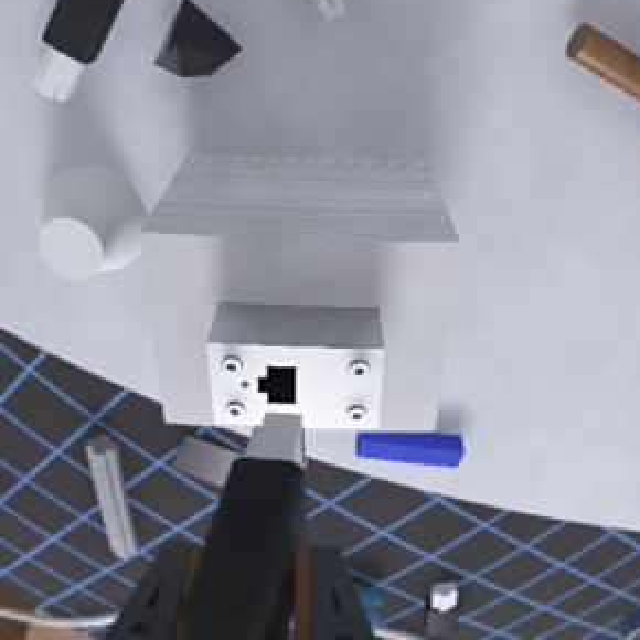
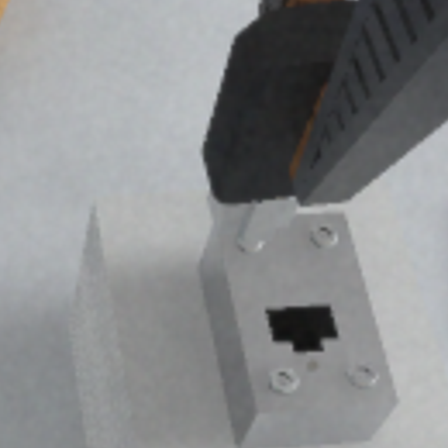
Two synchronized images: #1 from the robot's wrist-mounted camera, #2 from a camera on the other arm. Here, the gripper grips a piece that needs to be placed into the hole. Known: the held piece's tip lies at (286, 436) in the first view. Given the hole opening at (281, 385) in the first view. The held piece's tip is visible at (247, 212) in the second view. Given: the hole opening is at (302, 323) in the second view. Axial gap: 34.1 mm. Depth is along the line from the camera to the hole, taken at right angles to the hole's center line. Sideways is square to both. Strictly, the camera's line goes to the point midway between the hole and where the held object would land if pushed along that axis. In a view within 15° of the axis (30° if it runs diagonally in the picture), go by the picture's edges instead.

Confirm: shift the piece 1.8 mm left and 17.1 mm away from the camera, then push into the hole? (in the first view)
Not yet. Swing the piece's tail end 6° right and 3° away from the camera, pivoting on its tip. Roll it 3° clockwise, as seen from its tail end. Then make that move, and guide it straight in.
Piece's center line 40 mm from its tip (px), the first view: (239, 620)
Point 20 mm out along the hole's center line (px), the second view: (332, 267)
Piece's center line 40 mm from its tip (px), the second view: (301, 74)
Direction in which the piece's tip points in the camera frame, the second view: [0.02, 0.40, 0.92]
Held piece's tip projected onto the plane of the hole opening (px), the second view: (207, 314)
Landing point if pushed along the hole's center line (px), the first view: (294, 328)
